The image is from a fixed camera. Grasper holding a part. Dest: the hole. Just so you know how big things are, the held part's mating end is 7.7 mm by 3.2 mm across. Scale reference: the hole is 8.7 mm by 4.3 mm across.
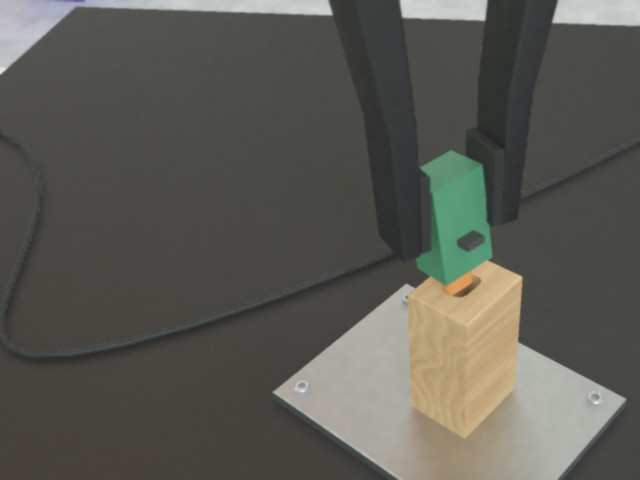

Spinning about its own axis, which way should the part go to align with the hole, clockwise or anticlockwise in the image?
It should go anticlockwise.
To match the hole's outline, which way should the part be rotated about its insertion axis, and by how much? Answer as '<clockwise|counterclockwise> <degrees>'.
counterclockwise 10.8
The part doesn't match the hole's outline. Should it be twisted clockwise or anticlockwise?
anticlockwise
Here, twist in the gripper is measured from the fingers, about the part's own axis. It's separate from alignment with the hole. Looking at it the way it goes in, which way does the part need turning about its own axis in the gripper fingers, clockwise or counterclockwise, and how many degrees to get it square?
9.8° clockwise
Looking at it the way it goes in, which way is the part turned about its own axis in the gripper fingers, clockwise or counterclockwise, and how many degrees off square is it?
9.8° counterclockwise
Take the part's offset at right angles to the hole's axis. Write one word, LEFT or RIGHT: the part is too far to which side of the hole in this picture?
LEFT
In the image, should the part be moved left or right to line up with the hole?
Right
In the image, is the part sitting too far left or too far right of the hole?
Left
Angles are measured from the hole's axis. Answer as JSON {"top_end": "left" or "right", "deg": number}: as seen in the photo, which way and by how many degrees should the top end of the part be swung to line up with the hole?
{"top_end": "right", "deg": 6.8}
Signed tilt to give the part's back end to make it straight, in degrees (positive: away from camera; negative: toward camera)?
-2.6°
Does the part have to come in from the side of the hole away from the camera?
No
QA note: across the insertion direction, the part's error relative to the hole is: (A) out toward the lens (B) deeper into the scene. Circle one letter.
A
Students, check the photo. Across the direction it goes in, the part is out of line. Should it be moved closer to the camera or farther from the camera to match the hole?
Farther
